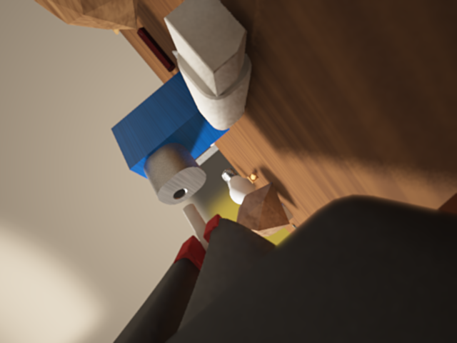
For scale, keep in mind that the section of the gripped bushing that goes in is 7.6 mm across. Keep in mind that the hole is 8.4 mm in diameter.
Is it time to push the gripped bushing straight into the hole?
Yes. It's lined up and straight, so guide it straight in.
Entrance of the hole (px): (180, 194)
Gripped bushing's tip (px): (188, 207)
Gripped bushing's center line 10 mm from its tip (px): (196, 220)
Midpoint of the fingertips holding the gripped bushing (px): (210, 240)
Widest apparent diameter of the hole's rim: 14 px
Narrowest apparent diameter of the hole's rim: 7 px
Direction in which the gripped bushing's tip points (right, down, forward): [-0.56, -0.65, 0.51]
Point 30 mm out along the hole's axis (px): (203, 232)
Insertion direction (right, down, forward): [-0.56, -0.65, 0.51]
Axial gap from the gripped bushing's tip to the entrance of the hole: 11.9 mm
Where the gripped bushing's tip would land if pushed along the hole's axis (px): (179, 194)
